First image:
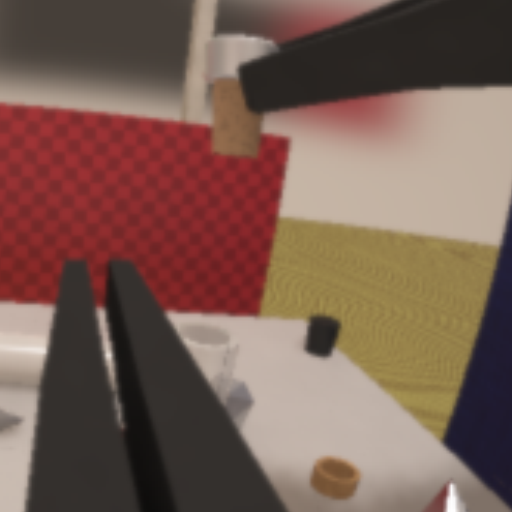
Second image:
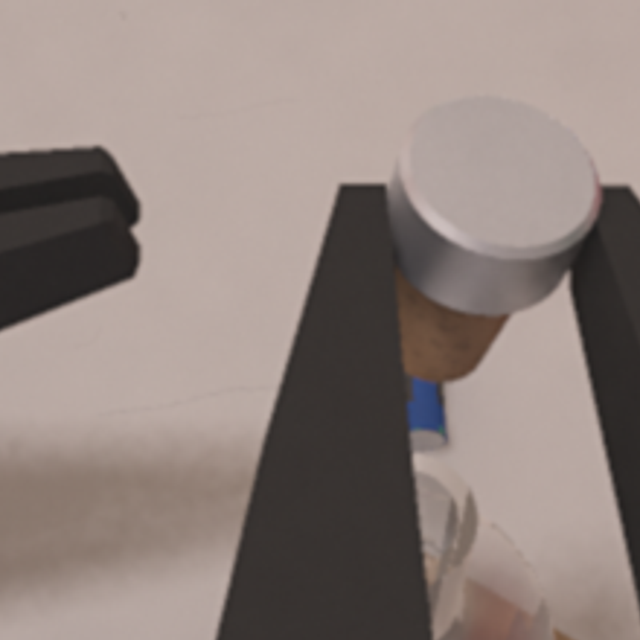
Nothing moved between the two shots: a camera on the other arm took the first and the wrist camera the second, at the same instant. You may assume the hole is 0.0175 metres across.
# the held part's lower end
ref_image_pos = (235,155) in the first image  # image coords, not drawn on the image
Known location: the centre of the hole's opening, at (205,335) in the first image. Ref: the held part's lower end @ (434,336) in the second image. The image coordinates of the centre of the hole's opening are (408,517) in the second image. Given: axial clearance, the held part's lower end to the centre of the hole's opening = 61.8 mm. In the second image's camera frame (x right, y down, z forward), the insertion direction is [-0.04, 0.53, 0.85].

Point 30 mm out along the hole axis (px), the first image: (220,250)
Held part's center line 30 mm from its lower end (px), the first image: (241,62)
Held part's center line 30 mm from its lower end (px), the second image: (489,203)
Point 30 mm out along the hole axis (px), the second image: (418,440)
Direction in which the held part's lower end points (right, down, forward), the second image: [-0.18, 0.55, 0.82]
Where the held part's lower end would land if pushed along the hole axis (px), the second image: (408,517)
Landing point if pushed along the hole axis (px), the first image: (204,335)
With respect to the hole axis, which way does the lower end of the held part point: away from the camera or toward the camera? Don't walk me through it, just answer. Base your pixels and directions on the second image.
Toward
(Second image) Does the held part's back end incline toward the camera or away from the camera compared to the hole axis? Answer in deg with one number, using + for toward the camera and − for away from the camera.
-3
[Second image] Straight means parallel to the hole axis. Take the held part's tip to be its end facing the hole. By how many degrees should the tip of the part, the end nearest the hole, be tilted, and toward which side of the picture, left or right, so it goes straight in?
8° to the right
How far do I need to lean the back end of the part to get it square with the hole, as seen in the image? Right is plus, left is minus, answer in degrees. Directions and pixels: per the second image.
-8°
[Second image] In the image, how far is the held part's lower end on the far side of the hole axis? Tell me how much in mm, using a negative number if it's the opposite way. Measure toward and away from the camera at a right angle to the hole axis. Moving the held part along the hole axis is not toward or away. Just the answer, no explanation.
0.0
